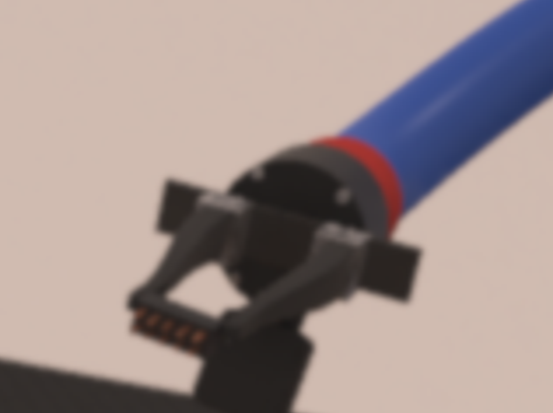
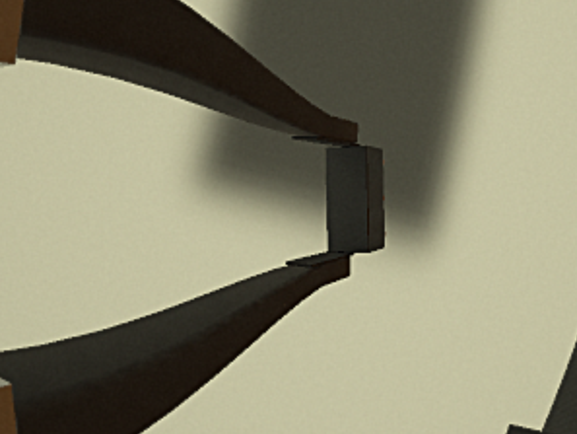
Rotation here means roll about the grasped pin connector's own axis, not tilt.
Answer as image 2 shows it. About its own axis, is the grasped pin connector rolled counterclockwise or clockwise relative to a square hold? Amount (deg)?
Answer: Counterclockwise, 5 deg
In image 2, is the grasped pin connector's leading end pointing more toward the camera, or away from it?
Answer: Away
